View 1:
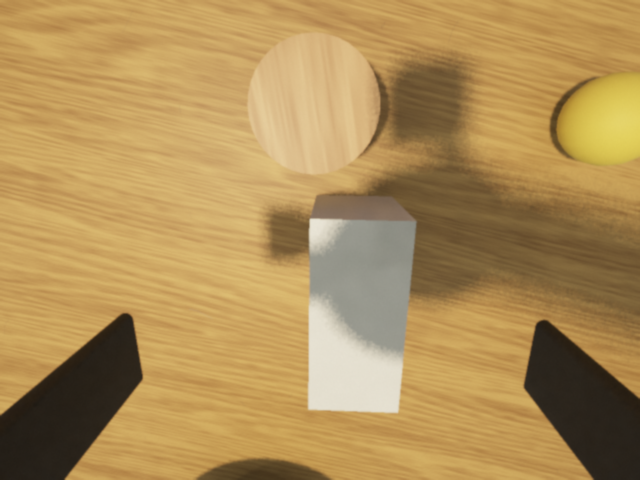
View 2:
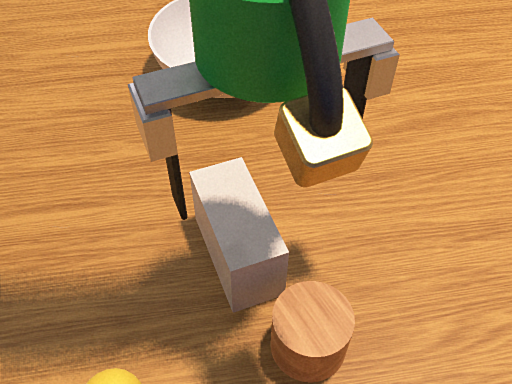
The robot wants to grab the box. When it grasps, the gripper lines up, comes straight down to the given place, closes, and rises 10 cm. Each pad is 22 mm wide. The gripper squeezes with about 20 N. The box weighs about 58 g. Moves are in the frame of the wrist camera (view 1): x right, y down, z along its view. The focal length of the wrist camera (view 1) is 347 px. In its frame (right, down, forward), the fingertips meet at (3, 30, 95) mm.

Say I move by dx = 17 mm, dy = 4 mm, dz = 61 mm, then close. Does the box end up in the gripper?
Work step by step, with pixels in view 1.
Open fingertips: (246, 314) and (482, 318)
Their height above the table: 53 mm
Way in: clear.
The fingers overlap it by 6 mm from their tips.
Width at the pads: 41 mm
Once gripped, the pads press on it head-on.
Weight: about 58 g
Center of mass: (353, 294), 0 mm horizontally from the middle of where it's gripped
The pads can hold that.
Answer: Yes.

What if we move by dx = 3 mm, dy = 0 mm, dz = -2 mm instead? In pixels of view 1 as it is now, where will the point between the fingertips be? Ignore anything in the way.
(342, 352)

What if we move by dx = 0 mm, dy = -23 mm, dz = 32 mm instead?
(327, 260)

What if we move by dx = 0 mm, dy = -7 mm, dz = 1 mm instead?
(330, 325)

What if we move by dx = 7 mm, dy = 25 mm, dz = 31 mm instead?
(347, 392)

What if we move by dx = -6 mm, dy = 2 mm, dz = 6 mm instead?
(309, 350)

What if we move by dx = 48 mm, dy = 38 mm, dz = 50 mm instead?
(442, 404)

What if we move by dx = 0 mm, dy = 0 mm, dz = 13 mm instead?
(328, 336)
